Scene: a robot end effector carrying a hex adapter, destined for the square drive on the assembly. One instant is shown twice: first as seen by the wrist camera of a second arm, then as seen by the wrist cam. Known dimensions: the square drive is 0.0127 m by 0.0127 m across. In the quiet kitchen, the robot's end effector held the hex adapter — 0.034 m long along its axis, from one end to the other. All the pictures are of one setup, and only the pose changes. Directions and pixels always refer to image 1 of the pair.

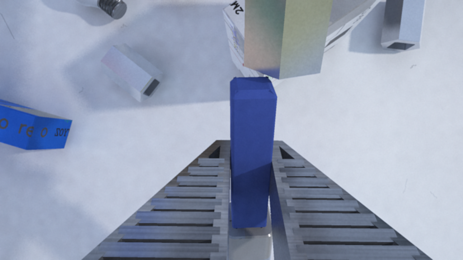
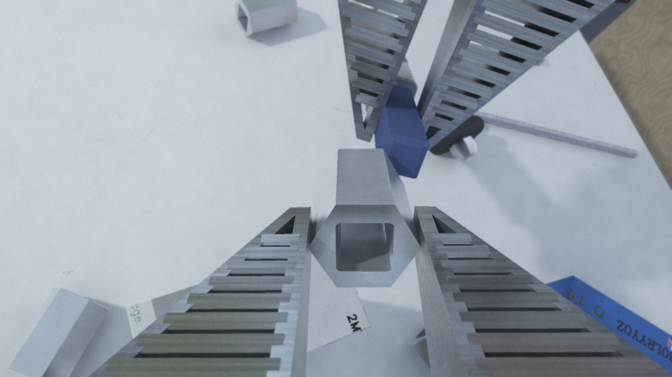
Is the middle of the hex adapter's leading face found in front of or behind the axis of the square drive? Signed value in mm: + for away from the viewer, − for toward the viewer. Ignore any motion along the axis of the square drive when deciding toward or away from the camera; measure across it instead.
11.5
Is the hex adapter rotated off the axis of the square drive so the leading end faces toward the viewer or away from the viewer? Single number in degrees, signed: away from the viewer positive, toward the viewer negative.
4
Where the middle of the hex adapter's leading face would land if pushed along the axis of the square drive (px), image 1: (282, 69)

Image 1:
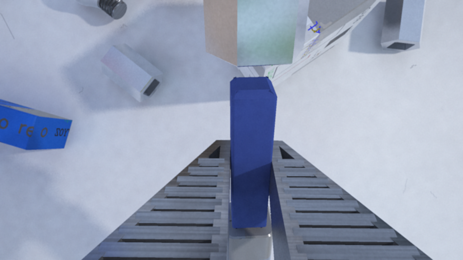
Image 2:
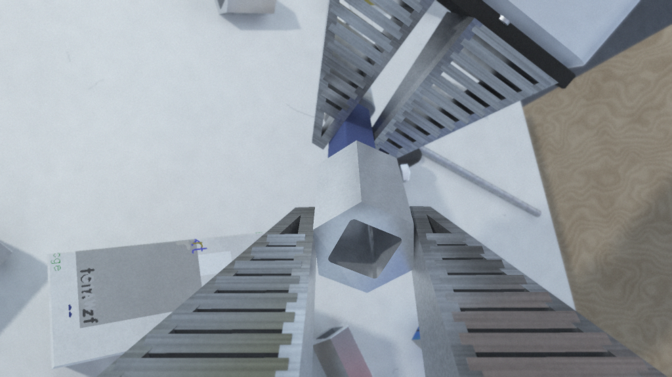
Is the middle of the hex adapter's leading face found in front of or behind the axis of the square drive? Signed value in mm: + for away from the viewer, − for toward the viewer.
-3.3
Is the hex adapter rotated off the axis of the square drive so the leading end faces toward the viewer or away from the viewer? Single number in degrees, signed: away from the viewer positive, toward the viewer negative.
0
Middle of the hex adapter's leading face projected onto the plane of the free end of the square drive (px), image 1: (254, 88)

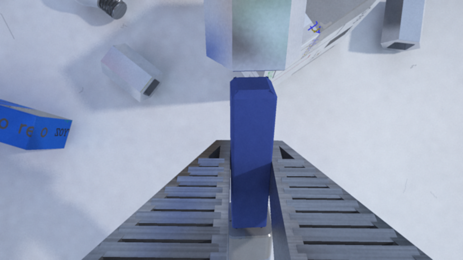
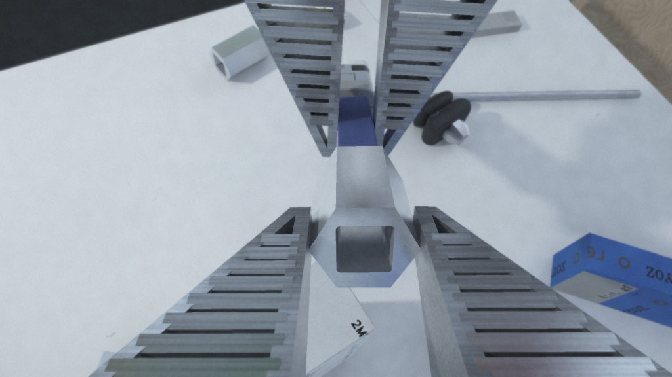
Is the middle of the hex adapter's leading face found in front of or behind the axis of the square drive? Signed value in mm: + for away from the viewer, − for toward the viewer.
0.0
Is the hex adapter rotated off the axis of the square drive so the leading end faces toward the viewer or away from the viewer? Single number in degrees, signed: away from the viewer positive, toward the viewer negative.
0
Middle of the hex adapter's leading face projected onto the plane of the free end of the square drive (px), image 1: (252, 83)

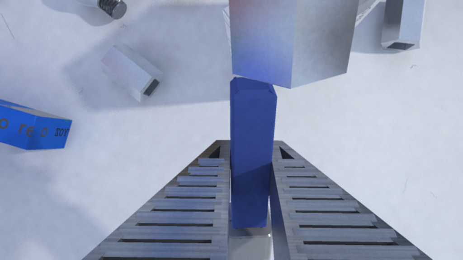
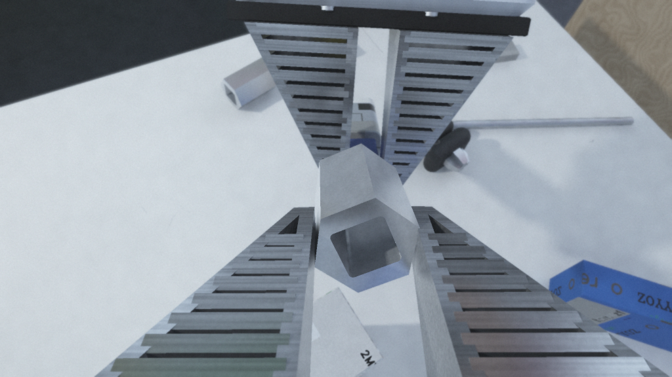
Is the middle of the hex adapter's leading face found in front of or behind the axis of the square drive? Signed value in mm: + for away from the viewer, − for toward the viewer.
-17.3
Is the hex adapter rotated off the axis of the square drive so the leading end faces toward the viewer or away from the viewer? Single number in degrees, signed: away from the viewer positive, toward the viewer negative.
2
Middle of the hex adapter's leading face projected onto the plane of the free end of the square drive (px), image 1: (281, 114)
